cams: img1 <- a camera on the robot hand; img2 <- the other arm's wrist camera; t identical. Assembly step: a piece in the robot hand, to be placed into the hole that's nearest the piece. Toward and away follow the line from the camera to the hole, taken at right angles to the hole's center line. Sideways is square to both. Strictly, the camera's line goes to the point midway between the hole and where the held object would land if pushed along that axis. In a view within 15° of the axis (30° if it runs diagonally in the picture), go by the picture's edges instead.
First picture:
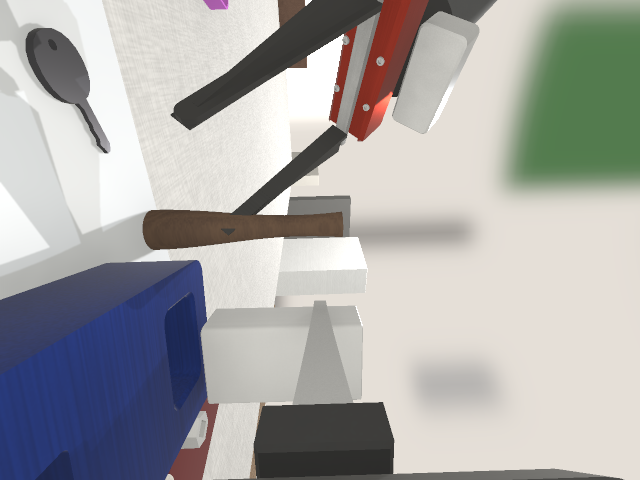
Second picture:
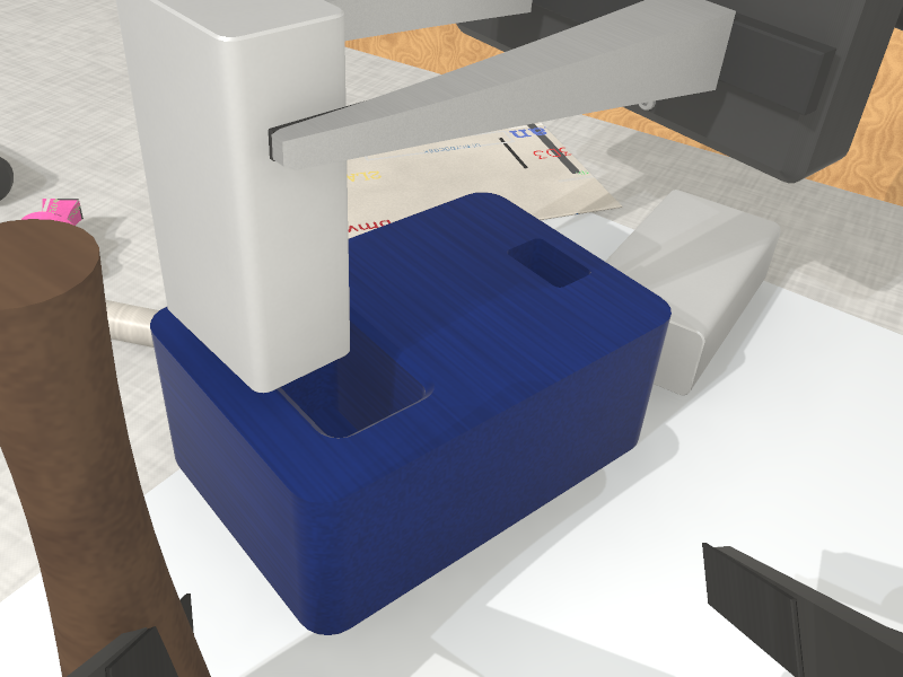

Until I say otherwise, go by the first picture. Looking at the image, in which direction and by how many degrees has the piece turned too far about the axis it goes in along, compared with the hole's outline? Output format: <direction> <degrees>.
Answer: counterclockwise 3

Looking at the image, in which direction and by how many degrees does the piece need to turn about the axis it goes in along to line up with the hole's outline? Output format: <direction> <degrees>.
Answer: clockwise 3

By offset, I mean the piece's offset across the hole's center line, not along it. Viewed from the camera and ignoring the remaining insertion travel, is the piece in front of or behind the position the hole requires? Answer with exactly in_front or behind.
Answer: behind

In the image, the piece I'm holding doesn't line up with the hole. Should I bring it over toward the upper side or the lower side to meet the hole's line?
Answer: upper
